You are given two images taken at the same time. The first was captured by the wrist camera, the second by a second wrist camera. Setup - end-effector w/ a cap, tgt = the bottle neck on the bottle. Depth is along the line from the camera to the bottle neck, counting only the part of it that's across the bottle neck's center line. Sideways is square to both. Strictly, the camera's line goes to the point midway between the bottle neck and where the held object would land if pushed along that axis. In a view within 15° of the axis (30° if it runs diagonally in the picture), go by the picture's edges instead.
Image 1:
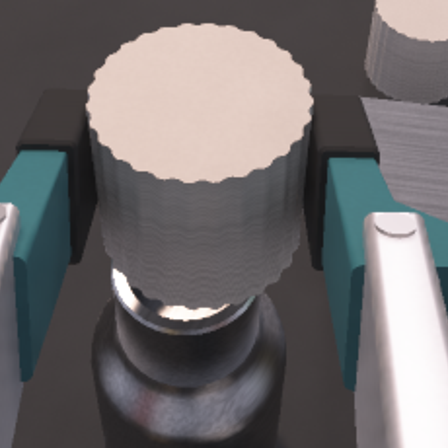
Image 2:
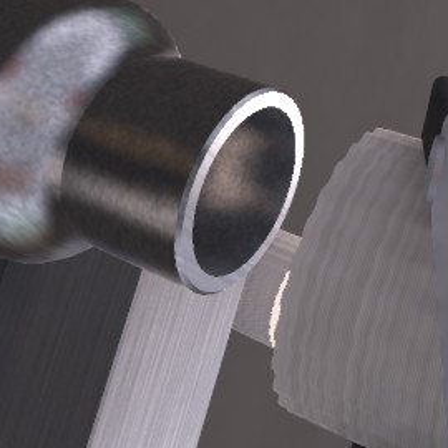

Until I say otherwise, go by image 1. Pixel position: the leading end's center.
[201, 221]
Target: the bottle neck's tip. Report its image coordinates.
[186, 261]
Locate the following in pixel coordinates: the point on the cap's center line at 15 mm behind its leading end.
[200, 161]
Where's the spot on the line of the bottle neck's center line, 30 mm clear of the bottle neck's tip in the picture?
[184, 156]
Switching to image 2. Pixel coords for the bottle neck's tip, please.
[249, 189]
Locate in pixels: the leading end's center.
[345, 262]
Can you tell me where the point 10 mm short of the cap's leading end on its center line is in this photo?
[422, 290]
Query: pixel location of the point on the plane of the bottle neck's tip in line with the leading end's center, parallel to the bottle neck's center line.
[229, 216]
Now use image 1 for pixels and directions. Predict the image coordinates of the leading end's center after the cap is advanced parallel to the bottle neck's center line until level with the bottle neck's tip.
[202, 278]
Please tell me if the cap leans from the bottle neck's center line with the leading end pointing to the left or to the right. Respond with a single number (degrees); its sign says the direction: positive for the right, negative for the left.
0
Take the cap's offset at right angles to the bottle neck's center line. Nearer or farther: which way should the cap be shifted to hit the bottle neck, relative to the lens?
Farther
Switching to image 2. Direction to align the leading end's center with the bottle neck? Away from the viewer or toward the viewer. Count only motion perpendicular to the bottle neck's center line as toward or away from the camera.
Away
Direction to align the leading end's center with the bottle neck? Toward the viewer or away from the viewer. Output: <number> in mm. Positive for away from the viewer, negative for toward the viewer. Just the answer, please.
2.2
